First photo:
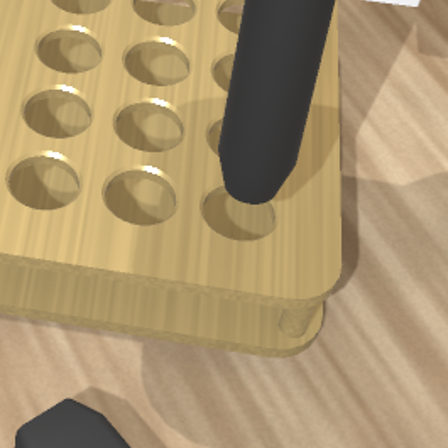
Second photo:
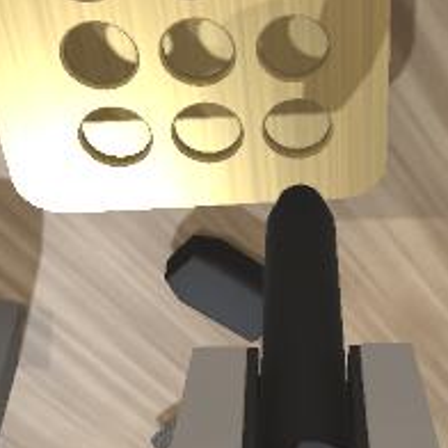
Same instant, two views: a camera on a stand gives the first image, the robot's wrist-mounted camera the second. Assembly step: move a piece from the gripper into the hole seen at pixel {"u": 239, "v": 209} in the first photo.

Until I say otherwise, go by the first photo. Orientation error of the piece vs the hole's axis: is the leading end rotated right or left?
Right
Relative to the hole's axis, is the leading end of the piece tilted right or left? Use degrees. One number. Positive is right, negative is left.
2
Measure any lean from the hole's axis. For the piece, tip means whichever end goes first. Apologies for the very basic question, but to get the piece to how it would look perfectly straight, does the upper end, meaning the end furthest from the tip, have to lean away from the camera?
No
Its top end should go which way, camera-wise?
Toward the camera.
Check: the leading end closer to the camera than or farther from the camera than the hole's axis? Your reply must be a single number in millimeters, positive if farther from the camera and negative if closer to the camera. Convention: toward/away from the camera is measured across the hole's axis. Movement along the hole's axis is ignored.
-7.2
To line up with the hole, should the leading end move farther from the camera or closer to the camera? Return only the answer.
Farther
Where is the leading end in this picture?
(250, 185)
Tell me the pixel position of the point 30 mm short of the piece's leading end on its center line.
(279, 47)
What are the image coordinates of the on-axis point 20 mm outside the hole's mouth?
(259, 135)
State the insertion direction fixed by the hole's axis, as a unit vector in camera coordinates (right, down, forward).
[-0.01, 0.69, 0.72]
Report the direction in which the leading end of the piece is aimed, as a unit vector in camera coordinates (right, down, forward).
[0.00, 0.75, 0.66]
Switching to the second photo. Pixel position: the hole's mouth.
(297, 129)
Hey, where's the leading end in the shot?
(300, 203)
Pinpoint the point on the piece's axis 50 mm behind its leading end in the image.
(303, 389)
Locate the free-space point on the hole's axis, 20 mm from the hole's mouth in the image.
(302, 188)
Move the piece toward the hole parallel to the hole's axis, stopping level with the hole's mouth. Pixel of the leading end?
(297, 158)
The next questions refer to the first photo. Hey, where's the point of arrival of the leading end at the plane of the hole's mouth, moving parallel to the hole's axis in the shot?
(235, 240)
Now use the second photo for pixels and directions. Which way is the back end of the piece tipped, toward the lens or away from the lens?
Toward the lens
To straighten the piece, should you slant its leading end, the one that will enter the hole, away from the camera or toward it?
toward
